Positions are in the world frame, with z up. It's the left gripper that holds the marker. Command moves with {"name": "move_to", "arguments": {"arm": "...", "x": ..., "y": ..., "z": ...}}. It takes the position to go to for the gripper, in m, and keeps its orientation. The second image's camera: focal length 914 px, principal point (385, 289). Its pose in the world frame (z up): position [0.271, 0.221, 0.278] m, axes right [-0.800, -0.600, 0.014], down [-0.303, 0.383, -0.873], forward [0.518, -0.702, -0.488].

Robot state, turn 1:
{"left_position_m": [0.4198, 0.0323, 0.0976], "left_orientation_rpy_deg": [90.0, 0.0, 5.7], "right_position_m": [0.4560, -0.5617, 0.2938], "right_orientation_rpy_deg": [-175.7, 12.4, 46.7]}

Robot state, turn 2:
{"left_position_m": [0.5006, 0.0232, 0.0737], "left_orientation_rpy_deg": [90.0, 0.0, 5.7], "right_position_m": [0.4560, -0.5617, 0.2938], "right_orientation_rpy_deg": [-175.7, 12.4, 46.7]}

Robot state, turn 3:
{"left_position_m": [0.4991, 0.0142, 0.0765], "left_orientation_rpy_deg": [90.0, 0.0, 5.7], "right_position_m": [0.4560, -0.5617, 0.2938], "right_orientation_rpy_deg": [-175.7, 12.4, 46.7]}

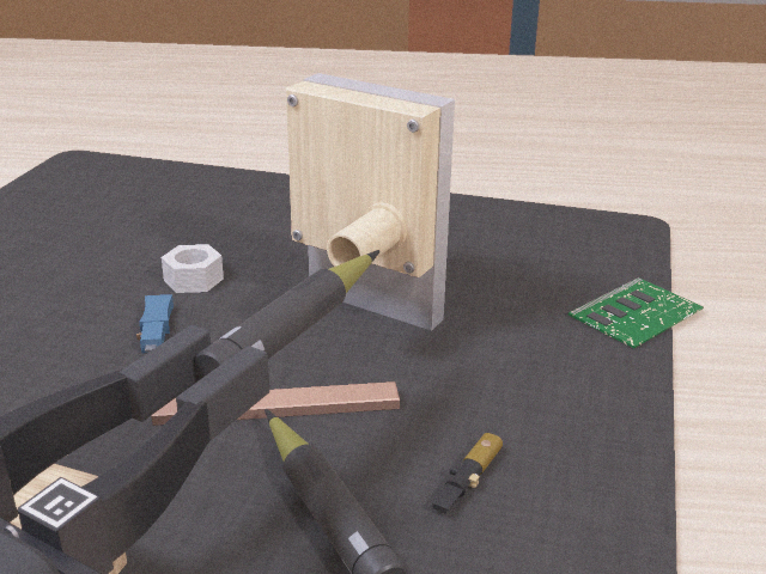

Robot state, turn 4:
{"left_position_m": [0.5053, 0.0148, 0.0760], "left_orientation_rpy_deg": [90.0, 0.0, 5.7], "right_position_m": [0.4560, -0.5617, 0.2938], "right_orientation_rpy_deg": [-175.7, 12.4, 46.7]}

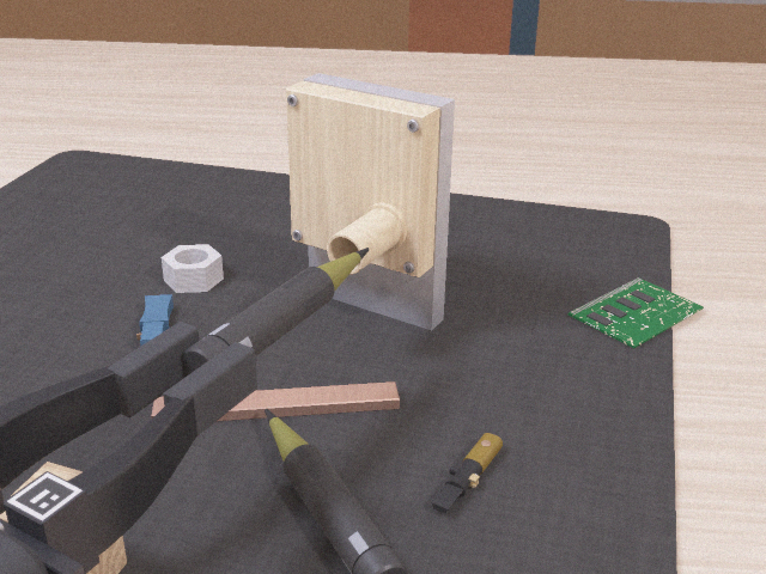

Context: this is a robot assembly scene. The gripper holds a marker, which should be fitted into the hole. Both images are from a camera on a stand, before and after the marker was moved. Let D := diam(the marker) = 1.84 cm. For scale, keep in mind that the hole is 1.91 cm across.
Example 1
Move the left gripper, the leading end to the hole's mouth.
{"name": "move_to", "arguments": {"arm": "left", "x": 0.5197, "y": 0.0153, "z": 0.0687}}
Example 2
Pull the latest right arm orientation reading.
[-175.7, 12.4, 46.7]
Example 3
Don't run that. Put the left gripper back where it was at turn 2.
{"name": "move_to", "arguments": {"arm": "left", "x": 0.5006, "y": 0.0232, "z": 0.0737}}
